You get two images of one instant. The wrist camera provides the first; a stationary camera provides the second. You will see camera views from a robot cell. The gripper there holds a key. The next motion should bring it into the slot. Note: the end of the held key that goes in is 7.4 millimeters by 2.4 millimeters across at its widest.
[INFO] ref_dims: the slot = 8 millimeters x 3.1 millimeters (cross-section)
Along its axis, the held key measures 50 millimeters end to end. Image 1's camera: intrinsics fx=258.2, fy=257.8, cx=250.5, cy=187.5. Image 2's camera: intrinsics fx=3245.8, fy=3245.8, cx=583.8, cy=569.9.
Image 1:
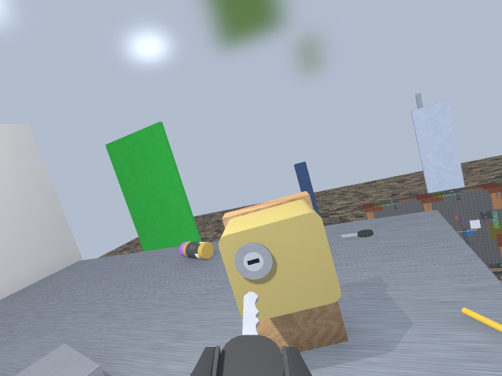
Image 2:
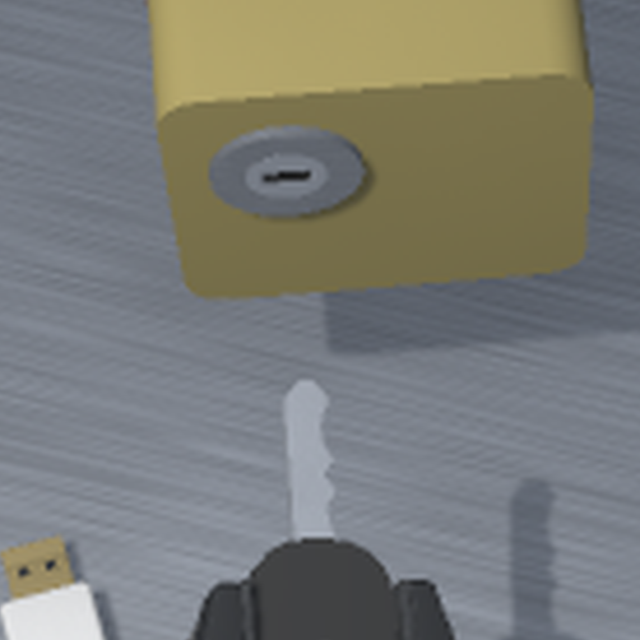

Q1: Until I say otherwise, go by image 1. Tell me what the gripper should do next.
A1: Tilt the key's tail end 3.0° to the left and 10.3° toward the viewer, pivoting on its tip. Twist it 16.6° anticlockwise, as seen from its tail end. Then push it straight in.
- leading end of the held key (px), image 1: (251, 293)
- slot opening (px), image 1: (253, 261)
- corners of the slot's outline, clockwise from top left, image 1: (246, 261), (258, 258), (259, 262), (248, 265)
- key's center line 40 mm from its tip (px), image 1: (251, 370)
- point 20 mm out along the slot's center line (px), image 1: (252, 276)
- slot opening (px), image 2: (286, 176)
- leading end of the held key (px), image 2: (303, 382)
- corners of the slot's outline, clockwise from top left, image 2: (261, 173), (310, 169), (311, 179), (262, 183)
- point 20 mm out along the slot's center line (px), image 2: (295, 283)
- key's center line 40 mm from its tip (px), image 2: (321, 627)
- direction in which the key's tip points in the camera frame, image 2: [-0.09, -0.97, 0.22]
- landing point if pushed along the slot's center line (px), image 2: (287, 177)
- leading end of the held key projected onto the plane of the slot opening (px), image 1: (253, 262)
